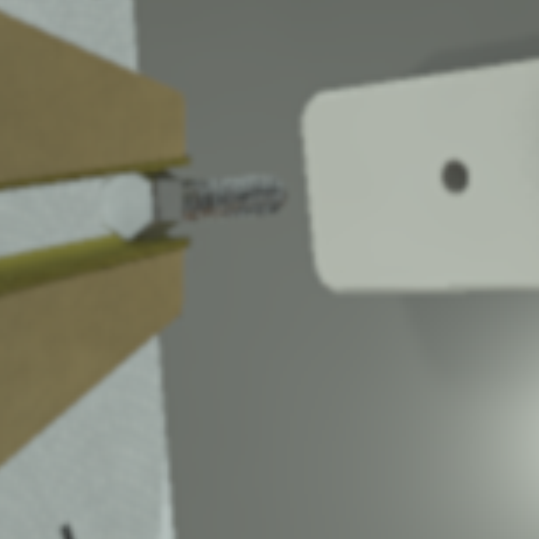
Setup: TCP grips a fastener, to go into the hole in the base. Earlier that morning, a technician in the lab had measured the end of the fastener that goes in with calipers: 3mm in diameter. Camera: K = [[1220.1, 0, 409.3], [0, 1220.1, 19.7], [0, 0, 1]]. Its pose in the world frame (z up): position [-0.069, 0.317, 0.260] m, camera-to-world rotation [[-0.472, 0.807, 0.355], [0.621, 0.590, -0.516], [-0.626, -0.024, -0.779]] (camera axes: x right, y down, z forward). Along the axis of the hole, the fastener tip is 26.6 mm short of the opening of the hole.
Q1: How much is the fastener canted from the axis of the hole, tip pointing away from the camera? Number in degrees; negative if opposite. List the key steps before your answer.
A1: If it were straight, the fastener would be seen about 46° from end-on
It's seen about 31° from end-on
Its rear end leans 46 - 31 = 15° toward the camera, so its tip points away from the camera
So: 15

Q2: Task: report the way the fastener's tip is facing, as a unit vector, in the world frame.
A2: [0.20, -0.15, -0.97]

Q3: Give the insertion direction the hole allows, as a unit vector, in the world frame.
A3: [0.00, 0.00, -1.00]

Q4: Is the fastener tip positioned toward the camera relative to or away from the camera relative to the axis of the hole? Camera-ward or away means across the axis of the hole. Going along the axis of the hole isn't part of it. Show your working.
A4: Tip at x=271, y=195, hole at x=455, y=177
Gap along the axis ≈ 26.6 mm
Pushed straight in, it lands at x=467, y=171
Its miss has a component of 12.8 px toward the camera
Scale that way ≈ 8.21 px/mm
Offset = 12.8 / 8.21 = 1.6 mm
So: Toward

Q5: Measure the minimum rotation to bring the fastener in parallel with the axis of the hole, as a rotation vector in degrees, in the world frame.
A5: [8, 12, 0]
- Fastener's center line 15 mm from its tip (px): x=158, y=201
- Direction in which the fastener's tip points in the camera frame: [0.42, 0.10, 0.90]
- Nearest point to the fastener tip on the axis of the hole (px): x=259, y=202
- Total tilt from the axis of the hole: 14°
